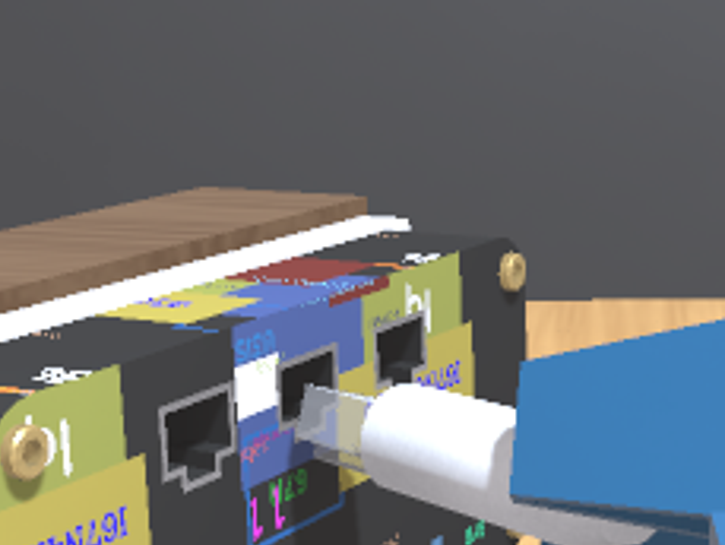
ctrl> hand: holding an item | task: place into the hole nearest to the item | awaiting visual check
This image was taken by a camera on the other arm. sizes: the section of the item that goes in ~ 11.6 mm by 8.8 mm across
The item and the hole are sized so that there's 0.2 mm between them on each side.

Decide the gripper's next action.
Swing the item's back end 5 deg toward the top of the picture and 21 deg to the far side, pivoting on its tip. Turn it 19 deg counterclockwise, as seen from its back end. Shift the item 3.4 mm toward the top of the picture and 0.9 mm to the near side. Then guide it straight in.
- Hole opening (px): x=308, y=386
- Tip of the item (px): x=336, y=416
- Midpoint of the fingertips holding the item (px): x=532, y=462
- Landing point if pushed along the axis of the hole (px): x=308, y=413
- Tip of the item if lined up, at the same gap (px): x=336, y=389
